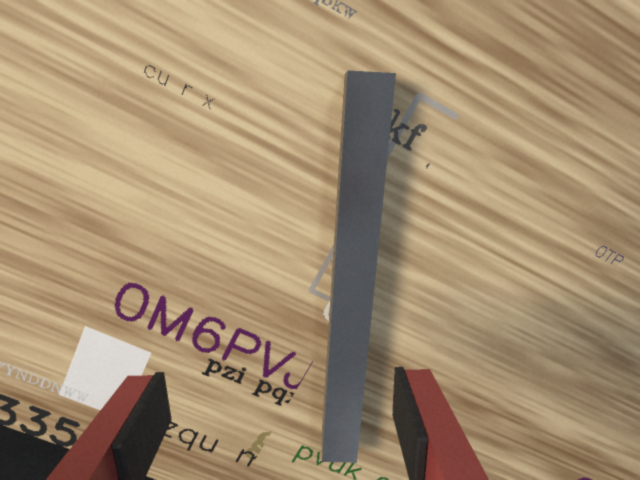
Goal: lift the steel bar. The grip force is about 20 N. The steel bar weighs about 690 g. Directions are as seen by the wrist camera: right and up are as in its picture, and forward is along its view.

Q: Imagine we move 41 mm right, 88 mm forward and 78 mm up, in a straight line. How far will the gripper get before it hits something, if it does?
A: All the way

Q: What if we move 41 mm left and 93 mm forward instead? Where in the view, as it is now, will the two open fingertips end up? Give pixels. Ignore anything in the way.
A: (157, 323) and (277, 320)

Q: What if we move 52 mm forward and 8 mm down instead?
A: (218, 364) and (369, 360)

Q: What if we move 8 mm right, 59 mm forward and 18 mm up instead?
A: (241, 297) and (385, 294)

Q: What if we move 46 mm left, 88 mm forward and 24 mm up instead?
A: (141, 275) and (265, 273)
